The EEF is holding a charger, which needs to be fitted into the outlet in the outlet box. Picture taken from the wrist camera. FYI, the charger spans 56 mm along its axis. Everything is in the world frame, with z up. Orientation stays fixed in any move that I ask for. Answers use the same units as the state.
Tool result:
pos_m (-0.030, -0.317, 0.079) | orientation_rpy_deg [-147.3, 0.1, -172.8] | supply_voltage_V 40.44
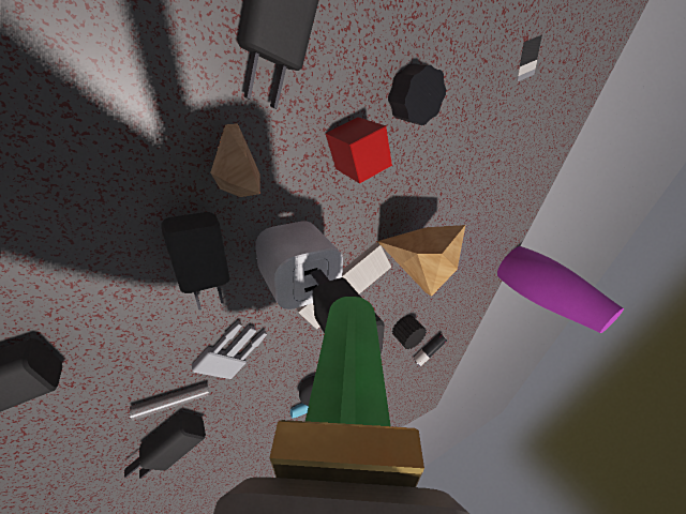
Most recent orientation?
[-147.3, 0.1, -172.8]

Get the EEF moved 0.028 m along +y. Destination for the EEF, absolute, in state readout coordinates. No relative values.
(-0.030, -0.289, 0.079)
